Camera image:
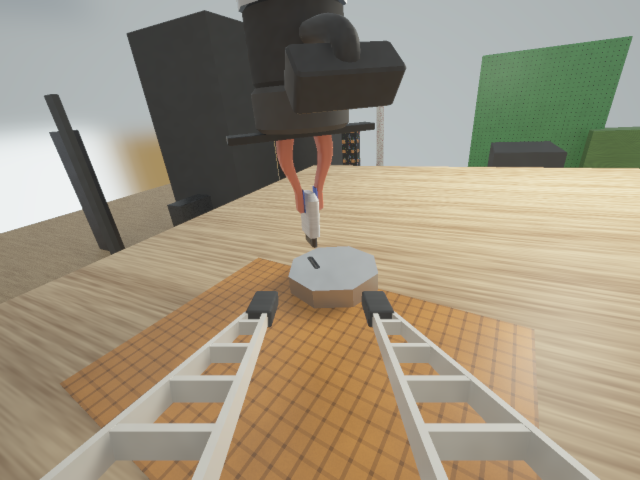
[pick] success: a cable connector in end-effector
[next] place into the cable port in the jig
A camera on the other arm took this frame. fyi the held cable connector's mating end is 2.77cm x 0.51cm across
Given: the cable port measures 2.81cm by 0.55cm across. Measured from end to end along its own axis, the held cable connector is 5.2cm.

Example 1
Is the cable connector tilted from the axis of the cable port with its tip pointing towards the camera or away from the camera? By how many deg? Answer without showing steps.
4° towards
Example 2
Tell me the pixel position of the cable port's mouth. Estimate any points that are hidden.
[313, 262]
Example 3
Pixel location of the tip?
[311, 243]
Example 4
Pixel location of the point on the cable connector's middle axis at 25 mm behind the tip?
[309, 219]
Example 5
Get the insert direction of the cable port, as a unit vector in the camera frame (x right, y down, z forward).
[0.08, 0.91, 0.42]
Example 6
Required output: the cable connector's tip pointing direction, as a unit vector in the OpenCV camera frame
[0.04, 0.93, 0.36]
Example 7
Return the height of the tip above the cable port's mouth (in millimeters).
21.2
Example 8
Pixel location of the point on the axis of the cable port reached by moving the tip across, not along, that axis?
[311, 243]
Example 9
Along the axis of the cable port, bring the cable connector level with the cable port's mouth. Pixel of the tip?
[313, 261]
